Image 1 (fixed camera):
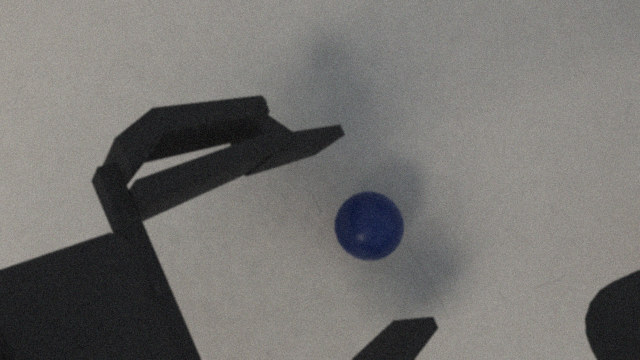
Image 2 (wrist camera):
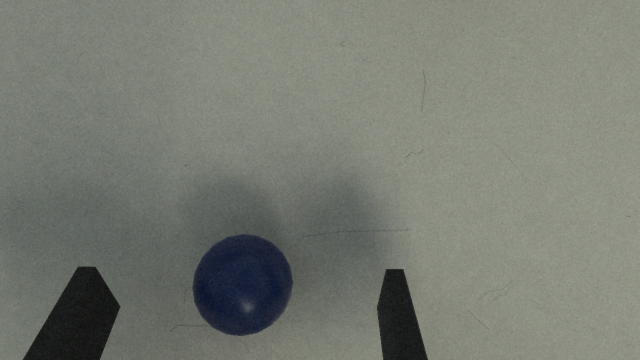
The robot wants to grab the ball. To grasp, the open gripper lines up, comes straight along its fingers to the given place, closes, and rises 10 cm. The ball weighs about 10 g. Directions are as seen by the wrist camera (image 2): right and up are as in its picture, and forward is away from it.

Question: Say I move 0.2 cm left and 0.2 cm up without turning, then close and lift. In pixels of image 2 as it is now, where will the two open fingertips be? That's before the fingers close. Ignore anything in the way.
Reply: (102, 281) and (373, 282)

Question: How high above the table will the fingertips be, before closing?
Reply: 2.1 cm

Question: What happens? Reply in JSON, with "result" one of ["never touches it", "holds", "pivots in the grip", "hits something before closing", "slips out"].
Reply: {"result": "holds"}
